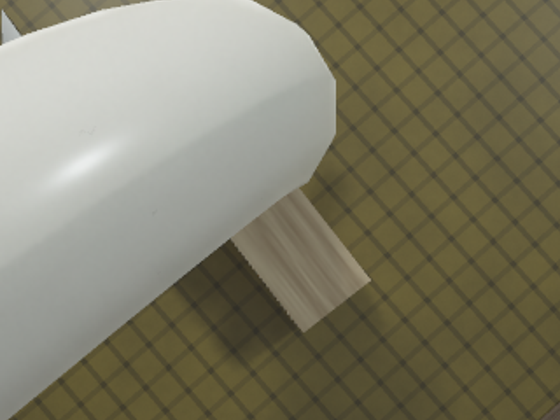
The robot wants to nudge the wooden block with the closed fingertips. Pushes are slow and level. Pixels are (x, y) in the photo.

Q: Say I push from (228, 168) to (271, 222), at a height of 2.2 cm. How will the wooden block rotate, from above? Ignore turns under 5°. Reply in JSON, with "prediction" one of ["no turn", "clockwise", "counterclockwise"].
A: {"prediction": "no turn"}
